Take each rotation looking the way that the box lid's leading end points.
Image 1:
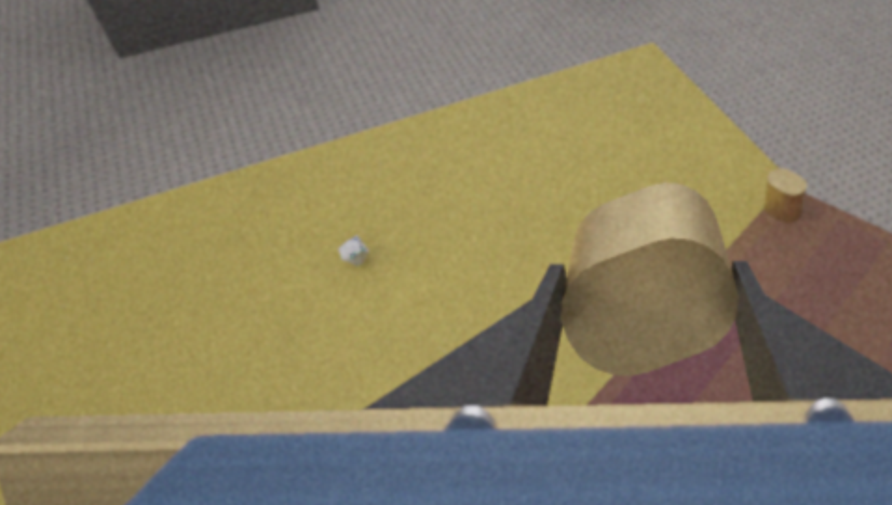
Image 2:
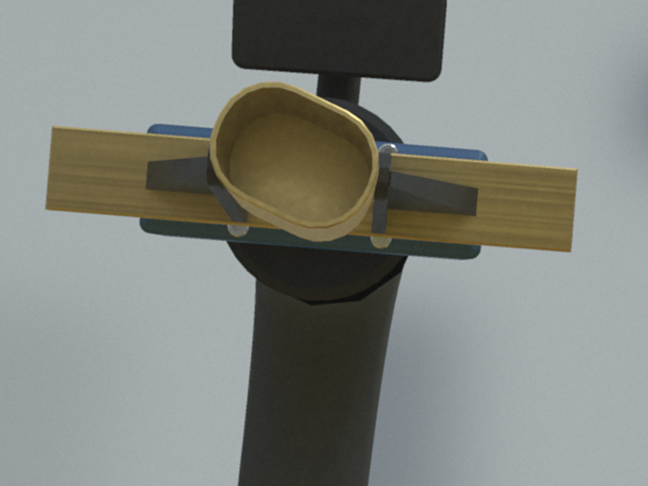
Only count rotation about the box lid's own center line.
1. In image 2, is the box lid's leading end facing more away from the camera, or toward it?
toward
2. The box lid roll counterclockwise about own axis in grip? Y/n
yes
